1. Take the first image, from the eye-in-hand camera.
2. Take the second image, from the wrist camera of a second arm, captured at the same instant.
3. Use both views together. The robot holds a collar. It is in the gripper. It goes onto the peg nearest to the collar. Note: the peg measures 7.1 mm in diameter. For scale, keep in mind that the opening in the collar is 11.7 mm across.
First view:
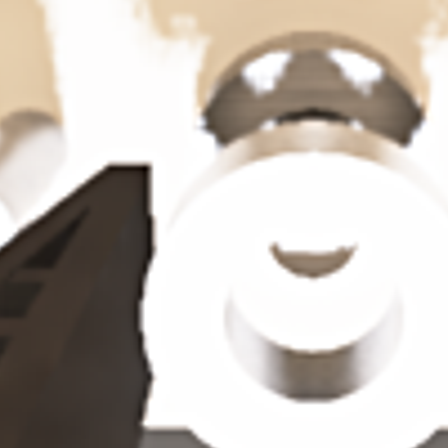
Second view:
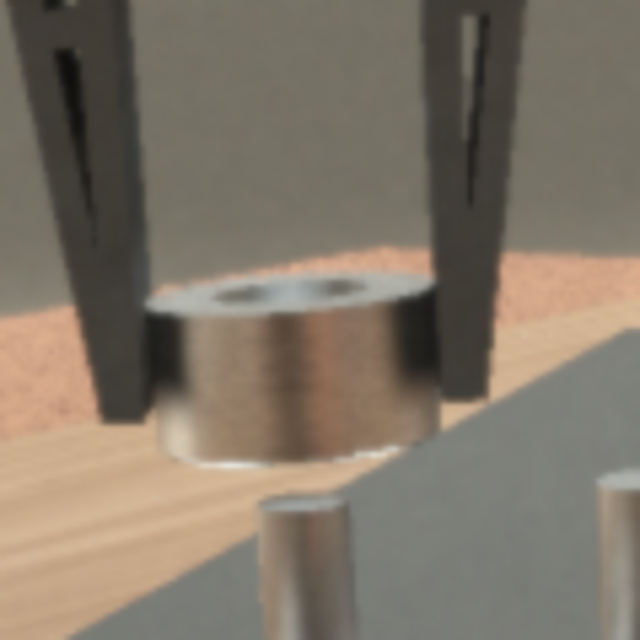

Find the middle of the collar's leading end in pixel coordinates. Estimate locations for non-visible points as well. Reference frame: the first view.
(313, 269)
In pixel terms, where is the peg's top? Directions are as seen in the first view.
(312, 234)
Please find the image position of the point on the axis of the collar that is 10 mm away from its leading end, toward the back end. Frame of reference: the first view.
(313, 315)
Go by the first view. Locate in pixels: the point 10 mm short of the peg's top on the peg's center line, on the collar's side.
(313, 275)
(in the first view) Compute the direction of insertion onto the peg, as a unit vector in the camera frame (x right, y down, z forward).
[0.00, -0.24, 0.97]
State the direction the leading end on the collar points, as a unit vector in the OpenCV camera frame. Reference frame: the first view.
[0.00, -0.24, 0.97]
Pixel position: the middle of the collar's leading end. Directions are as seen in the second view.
(298, 438)
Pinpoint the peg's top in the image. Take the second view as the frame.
(302, 501)
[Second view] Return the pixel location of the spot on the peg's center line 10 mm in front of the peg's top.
(293, 368)
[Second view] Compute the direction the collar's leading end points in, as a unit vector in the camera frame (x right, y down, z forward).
[0.08, 0.95, 0.30]
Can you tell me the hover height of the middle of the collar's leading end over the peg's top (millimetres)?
4.5 mm
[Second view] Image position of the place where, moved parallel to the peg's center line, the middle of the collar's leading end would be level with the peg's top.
(302, 497)
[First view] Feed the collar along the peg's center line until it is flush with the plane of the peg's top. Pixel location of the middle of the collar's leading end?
(313, 251)
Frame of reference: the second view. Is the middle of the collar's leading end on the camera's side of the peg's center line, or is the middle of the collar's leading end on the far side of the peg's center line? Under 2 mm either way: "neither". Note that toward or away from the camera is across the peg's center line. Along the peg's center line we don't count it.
neither
